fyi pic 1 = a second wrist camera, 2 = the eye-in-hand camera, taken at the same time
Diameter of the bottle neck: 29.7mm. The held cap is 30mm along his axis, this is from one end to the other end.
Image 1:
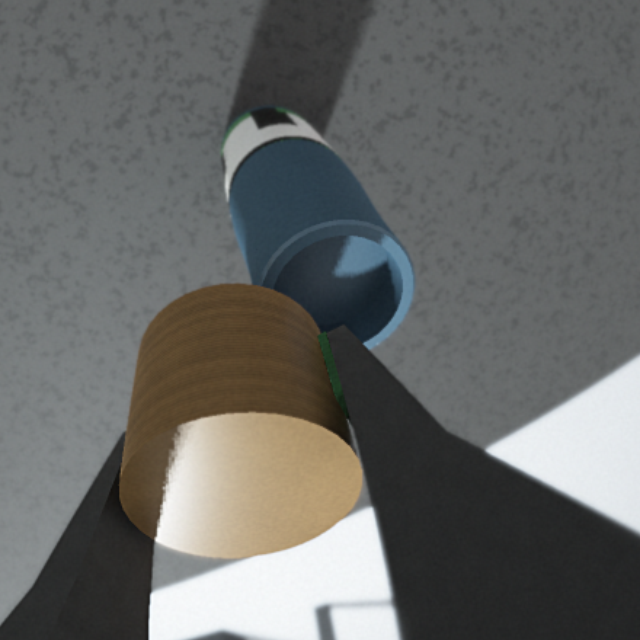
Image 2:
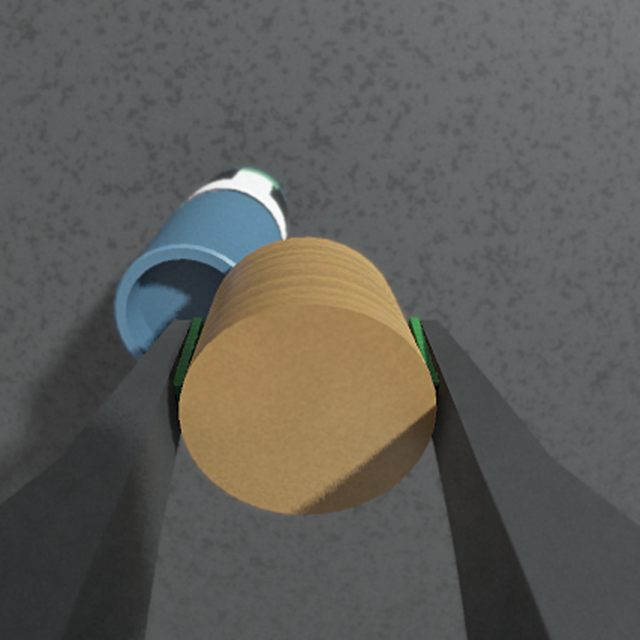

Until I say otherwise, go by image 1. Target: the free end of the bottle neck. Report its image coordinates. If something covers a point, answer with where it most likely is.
[339, 297]
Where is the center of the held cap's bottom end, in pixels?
[231, 363]
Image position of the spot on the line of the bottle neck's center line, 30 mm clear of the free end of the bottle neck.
[389, 416]
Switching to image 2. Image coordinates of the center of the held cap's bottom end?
[304, 327]
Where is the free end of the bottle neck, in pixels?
[186, 319]
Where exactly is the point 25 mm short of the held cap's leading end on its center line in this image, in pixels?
[307, 404]
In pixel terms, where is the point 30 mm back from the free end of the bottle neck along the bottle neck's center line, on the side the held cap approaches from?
[143, 405]
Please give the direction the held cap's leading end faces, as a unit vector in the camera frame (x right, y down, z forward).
[-0.02, -0.37, 0.93]
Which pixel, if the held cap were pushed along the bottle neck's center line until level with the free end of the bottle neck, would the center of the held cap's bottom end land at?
[304, 319]
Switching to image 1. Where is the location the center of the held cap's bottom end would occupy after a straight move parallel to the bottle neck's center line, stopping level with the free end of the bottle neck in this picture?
[230, 352]
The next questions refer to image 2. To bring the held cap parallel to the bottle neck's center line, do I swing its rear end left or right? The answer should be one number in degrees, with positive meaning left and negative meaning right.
1.1
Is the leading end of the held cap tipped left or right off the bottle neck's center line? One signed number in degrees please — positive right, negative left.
-1.1
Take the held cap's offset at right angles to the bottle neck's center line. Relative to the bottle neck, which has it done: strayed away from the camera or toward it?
toward
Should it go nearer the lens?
No
